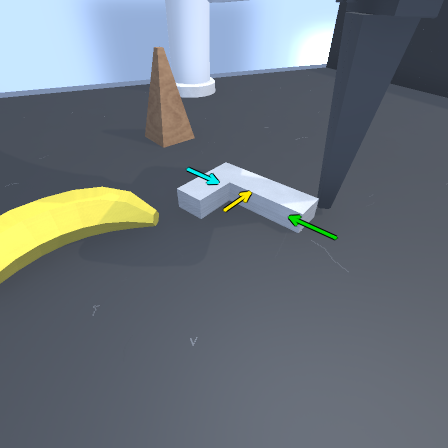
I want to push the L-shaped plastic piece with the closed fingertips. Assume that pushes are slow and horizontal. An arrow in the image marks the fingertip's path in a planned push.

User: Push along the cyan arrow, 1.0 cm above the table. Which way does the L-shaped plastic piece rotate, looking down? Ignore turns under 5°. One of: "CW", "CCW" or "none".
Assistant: none
